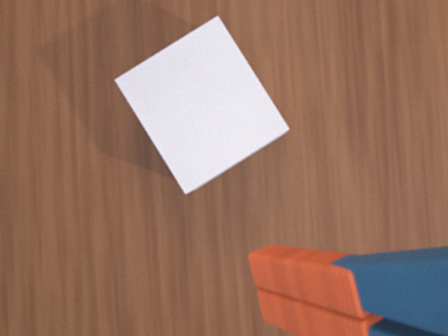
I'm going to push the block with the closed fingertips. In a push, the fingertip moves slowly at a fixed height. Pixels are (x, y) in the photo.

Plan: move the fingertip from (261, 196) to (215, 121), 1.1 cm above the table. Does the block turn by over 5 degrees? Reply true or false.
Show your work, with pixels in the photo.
In the photo, it goes mostly up.
The center of mass is at (206, 109).
The push's line passes through the center of mass.
Pushing up, through the center of mass, slides it with almost no turn.
Answer: false
